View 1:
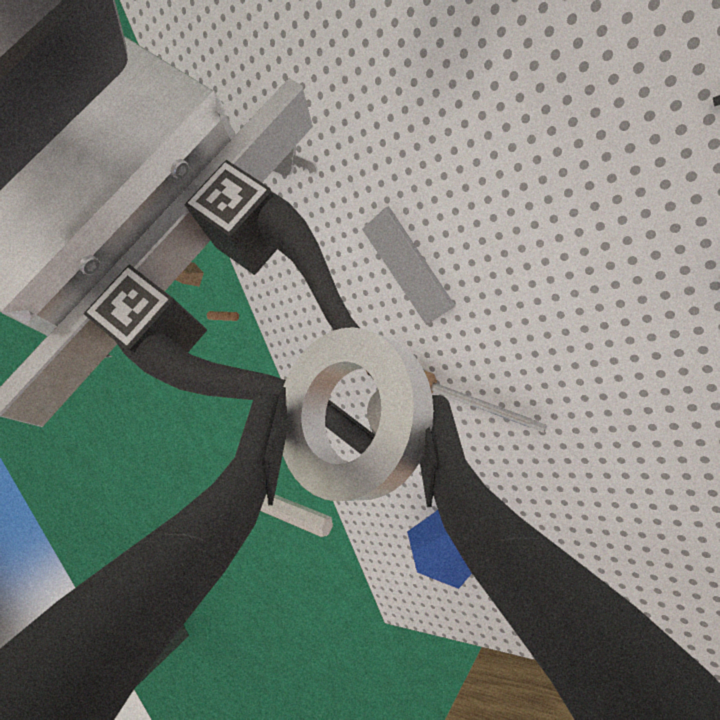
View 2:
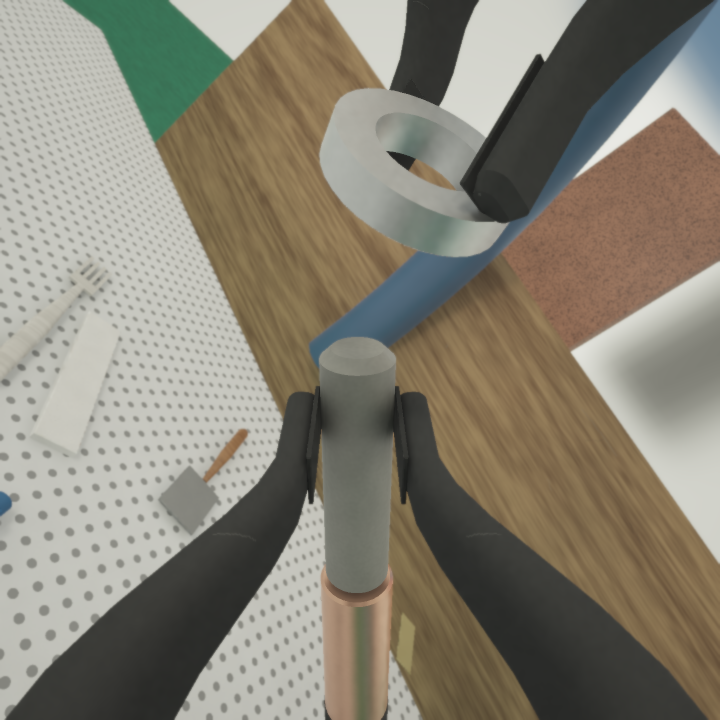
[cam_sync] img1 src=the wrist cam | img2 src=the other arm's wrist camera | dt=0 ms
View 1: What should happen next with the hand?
Tilt the gripped spacer's rear end 33° right, pivoting on its leading end. Shift the gripped spacer 6 mm right and 5 mm up in the image. Then slide it straight on.
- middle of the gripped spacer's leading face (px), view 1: [361, 415]
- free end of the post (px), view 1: [395, 410]
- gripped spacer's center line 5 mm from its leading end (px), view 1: [343, 412]
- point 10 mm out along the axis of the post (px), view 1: [395, 401]
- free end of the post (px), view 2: [357, 347]
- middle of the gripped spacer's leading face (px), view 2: [412, 187]
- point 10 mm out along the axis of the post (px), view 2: [357, 290]
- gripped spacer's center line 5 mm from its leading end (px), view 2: [428, 158]
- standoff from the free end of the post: 26 mm
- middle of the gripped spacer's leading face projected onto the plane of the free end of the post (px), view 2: [405, 350]
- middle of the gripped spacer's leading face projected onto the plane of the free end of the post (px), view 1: [369, 434]
